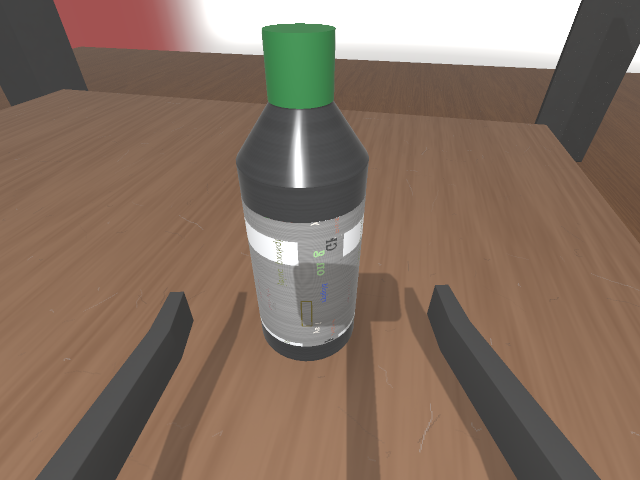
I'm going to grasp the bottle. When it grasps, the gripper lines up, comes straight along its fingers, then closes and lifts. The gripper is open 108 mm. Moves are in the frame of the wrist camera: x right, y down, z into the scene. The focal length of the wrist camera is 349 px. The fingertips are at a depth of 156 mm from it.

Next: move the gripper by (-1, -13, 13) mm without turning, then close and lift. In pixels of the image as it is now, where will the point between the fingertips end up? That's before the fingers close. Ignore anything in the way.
(309, 270)

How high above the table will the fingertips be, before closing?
73 mm

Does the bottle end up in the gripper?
No

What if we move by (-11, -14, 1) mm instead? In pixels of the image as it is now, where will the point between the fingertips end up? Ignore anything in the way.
(287, 272)

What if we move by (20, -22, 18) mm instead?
(351, 252)
